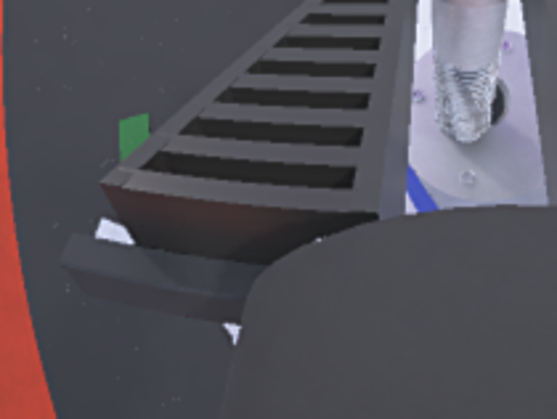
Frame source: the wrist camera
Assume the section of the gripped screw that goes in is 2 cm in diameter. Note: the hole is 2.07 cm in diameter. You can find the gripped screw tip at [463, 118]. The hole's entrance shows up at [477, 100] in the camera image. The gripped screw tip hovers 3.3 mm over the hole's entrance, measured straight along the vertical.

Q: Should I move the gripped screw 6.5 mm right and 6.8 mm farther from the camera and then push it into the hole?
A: No. Swing the gripped screw's top 7.2 deg left, pivoting on its lower end. Then make that move, and slide it straight in.
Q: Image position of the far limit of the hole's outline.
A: [470, 76]
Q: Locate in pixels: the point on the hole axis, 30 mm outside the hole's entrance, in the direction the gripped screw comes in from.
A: [469, 65]
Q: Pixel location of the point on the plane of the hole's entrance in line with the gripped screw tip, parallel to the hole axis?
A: [464, 121]
